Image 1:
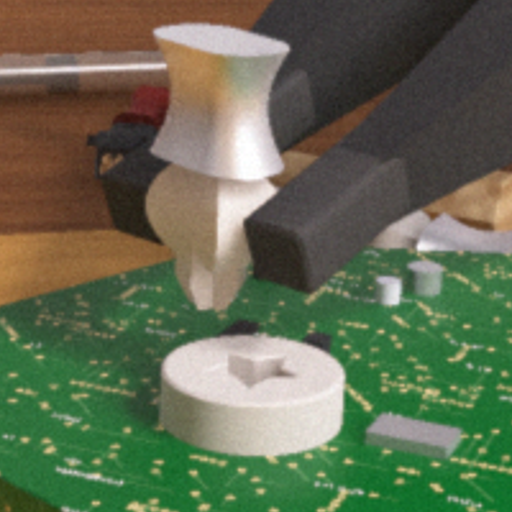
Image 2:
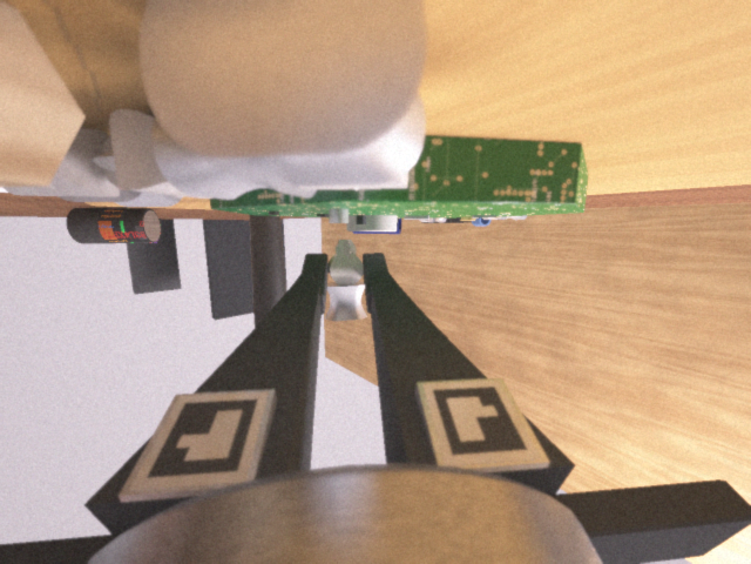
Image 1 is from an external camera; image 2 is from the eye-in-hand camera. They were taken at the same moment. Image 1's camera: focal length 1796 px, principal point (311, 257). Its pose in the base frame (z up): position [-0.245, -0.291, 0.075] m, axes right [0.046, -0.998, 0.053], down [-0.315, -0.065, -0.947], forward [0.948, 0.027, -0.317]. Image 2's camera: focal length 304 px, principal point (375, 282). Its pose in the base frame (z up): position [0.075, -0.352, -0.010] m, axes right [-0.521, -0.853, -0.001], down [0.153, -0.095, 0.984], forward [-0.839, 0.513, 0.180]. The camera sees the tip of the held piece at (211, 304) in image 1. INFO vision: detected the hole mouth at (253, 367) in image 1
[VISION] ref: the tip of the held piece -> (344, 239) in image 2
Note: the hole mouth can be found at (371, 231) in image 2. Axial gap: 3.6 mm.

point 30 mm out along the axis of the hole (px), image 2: (371, 296)
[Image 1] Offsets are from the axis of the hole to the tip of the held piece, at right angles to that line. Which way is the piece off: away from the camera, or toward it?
away
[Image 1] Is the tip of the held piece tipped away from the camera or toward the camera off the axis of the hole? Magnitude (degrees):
0.0 deg
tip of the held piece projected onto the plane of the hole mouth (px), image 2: (344, 231)
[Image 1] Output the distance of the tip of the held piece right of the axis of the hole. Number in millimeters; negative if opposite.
-5.6
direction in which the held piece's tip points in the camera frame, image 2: [0.00, -0.98, -0.18]
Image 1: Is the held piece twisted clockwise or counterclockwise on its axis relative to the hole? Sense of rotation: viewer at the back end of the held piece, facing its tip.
clockwise
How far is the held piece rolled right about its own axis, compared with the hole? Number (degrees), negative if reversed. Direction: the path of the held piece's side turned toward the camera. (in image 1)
-27.5
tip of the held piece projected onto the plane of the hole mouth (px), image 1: (210, 330)
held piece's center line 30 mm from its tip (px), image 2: (346, 307)
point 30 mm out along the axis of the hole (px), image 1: (264, 129)
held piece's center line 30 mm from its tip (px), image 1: (219, 73)
